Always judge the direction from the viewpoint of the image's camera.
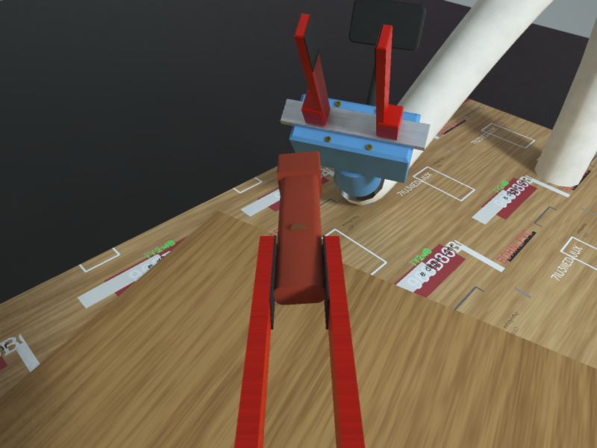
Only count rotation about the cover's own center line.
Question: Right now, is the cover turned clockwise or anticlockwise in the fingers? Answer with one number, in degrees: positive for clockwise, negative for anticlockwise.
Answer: -5
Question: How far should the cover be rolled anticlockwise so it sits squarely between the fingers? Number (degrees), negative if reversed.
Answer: -5
